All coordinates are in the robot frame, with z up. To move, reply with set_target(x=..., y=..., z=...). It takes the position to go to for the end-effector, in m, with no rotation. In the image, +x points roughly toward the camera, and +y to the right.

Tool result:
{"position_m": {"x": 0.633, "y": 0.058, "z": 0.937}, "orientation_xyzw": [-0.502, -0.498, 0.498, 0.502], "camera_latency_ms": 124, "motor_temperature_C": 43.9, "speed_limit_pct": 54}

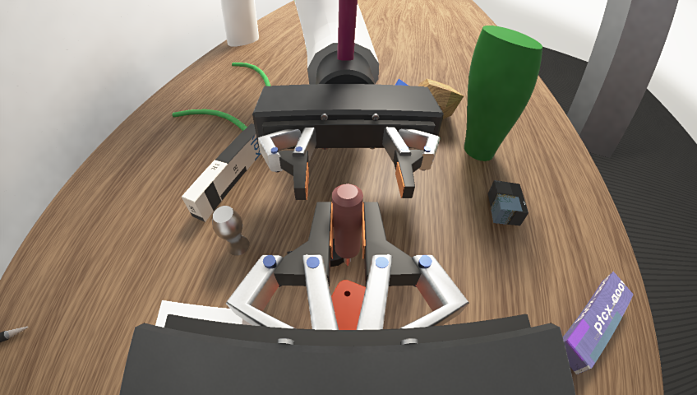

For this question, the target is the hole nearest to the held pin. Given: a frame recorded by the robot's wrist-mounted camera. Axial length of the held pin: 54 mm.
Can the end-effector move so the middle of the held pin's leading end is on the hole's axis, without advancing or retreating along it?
set_target(x=0.636, y=0.058, z=0.937)
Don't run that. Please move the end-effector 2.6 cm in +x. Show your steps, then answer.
Now at {"x": 0.633, "y": 0.058, "z": 0.937}
Move by {"x": 0.026, "y": 0.000, "z": 0.000}
x: 0.633 + 0.026 = 0.659
y: 0.058 + 0.000 = 0.058
z: 0.937 + 0.000 = 0.937
So: set_target(x=0.659, y=0.058, z=0.937)
